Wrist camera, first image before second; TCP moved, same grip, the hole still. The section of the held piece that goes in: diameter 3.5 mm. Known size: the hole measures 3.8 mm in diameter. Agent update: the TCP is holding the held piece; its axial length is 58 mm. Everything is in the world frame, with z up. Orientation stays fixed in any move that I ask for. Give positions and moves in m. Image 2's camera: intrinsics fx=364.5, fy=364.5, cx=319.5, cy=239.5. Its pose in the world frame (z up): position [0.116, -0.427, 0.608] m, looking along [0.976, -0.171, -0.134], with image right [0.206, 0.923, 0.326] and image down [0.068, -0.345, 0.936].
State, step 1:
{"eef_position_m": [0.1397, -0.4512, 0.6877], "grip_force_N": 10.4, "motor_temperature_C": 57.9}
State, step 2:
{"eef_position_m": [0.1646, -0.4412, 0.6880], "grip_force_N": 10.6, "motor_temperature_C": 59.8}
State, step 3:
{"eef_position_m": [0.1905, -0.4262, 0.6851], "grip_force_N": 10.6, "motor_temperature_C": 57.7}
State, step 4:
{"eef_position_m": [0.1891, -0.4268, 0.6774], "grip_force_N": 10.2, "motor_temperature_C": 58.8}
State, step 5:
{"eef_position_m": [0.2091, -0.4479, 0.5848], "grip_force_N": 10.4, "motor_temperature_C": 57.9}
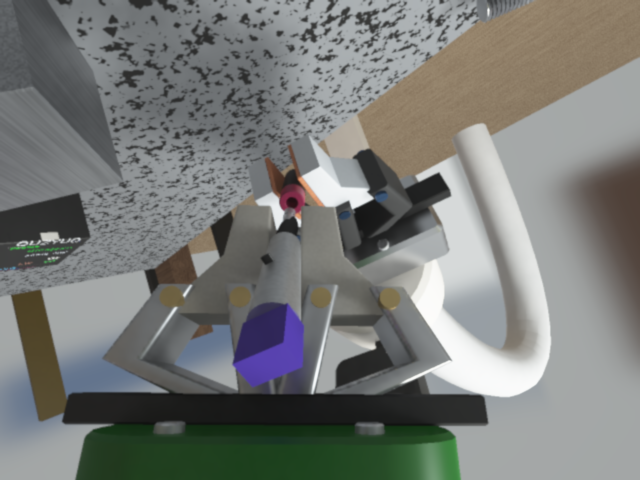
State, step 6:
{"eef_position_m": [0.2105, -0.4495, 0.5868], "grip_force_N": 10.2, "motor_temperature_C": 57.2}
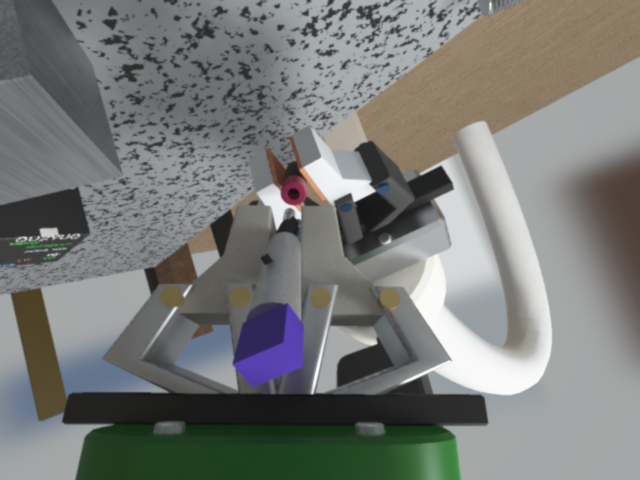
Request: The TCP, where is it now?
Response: [0.2105, -0.4495, 0.5868]
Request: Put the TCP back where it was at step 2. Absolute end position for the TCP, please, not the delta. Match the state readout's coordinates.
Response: [0.1646, -0.4412, 0.6880]
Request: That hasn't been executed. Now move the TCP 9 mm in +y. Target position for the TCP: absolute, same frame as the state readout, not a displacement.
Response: [0.2105, -0.4405, 0.5868]
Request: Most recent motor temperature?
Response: 57.2 C
